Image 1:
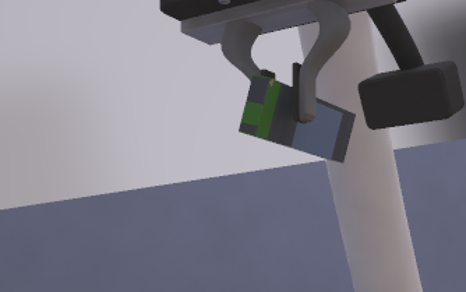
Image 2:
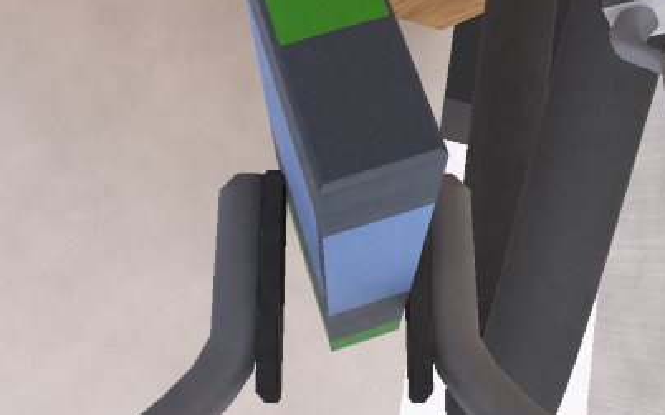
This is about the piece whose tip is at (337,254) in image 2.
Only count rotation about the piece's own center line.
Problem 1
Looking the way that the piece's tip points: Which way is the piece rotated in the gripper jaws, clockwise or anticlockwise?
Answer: Anticlockwise
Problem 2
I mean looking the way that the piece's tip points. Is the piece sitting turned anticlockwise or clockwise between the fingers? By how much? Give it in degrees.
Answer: 17.6 degrees anticlockwise
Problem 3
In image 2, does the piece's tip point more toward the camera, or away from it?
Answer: Away
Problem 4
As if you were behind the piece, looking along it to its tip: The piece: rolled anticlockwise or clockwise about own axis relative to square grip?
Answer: Anticlockwise
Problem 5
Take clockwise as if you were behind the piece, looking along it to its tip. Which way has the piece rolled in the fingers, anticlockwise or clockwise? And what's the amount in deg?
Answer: 17.6 degrees anticlockwise
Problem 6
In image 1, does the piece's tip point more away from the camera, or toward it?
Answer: Toward
